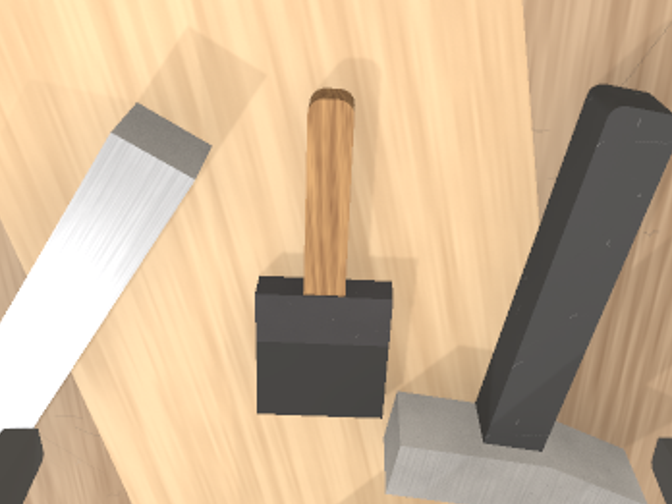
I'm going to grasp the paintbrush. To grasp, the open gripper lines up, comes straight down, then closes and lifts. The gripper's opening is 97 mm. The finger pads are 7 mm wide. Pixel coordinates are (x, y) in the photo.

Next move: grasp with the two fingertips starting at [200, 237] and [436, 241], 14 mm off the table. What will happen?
The fingers miss it, and close on air.
